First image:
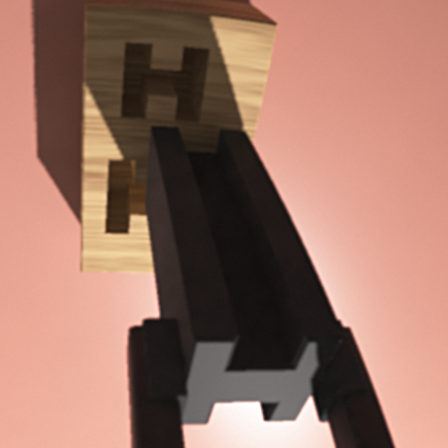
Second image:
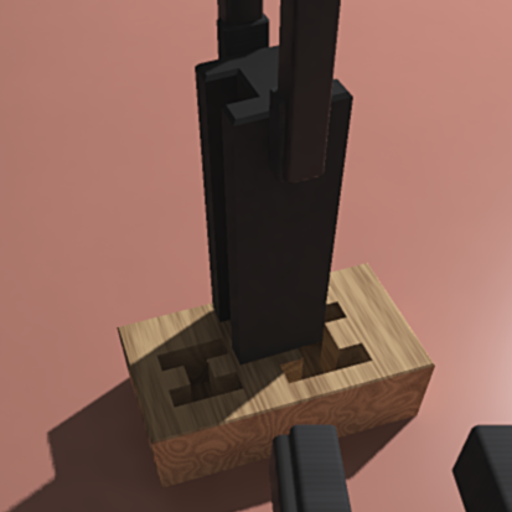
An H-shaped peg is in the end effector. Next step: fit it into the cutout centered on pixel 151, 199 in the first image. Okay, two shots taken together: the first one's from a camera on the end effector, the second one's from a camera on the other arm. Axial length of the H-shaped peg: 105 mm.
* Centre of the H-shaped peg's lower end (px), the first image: (193, 167)
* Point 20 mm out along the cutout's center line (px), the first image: (155, 228)
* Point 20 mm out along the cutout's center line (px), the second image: (318, 306)

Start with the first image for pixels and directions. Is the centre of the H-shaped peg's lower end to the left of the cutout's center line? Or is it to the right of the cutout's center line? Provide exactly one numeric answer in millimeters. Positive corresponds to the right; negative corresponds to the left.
+19.8

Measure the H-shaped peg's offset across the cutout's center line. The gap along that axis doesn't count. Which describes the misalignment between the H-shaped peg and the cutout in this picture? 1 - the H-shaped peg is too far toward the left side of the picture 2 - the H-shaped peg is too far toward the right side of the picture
2

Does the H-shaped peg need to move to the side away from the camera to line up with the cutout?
Yes

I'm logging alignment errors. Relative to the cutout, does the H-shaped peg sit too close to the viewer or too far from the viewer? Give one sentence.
It sits too close to the viewer.
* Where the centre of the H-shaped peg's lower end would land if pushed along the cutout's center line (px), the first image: (193, 167)
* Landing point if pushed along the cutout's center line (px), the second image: (265, 325)
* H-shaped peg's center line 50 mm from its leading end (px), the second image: (267, 230)
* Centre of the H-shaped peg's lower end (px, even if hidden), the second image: (265, 325)

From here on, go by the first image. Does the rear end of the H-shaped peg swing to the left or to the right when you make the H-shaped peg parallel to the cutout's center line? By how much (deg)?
0 degrees

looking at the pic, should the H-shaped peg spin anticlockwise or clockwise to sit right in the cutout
clockwise
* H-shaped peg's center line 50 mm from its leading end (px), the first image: (216, 245)
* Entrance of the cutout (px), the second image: (314, 340)
